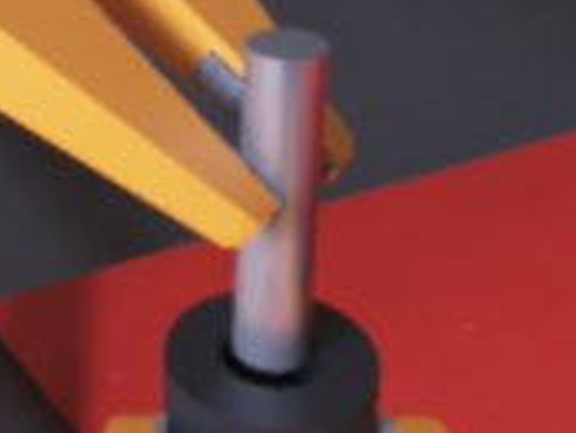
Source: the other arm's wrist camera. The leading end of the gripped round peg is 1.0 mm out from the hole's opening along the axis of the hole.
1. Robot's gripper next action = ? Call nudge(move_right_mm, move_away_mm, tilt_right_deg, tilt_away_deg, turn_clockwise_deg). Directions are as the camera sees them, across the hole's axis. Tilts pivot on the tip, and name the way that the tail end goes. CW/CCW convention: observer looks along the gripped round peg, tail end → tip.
nudge(0.0, 0.0, 0, 0, 0)
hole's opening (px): (271, 352)
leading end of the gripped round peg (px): (271, 345)
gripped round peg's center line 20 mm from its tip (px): (278, 204)
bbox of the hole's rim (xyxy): [222, 322, 319, 385]
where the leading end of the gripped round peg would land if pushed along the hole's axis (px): (271, 352)
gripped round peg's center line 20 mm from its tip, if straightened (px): (278, 204)
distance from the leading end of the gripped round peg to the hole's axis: 0.0 mm
